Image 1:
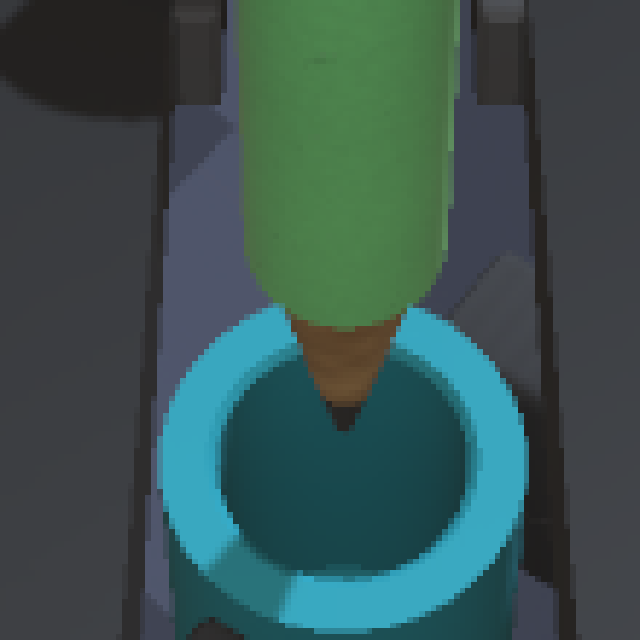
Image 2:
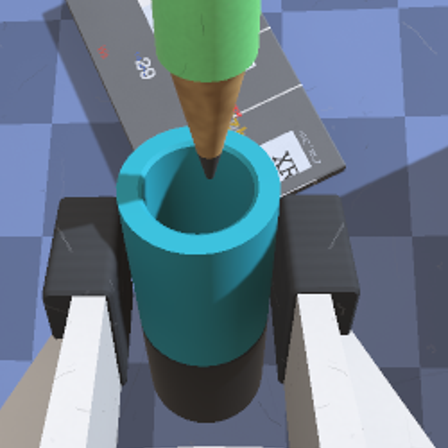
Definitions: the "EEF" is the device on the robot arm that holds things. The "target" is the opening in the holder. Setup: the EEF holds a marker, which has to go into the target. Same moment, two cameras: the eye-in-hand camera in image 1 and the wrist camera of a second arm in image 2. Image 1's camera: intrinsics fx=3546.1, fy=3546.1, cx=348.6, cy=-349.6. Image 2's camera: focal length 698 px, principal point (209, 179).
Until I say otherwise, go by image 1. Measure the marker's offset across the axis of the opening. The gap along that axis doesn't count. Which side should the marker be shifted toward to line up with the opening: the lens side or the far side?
the lens side
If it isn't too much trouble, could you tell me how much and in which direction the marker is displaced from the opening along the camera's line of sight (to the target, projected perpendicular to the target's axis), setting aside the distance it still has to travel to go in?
2 mm away from the camera
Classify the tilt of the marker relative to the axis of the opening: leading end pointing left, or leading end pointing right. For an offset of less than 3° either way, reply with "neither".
neither
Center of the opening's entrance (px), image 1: (342, 457)
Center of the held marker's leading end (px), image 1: (343, 423)
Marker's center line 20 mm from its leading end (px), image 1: (345, 276)
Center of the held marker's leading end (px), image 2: (209, 176)
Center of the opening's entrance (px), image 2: (198, 185)
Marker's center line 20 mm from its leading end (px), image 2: (207, 77)
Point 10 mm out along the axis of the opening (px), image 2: (196, 140)
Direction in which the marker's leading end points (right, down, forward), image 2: [0.01, 0.63, 0.78]
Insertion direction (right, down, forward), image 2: [0.02, 0.63, 0.78]
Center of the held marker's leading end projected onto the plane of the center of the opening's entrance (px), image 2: (209, 178)
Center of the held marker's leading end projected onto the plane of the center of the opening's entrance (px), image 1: (343, 427)
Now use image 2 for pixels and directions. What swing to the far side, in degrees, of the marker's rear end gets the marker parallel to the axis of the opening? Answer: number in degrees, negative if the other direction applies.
0
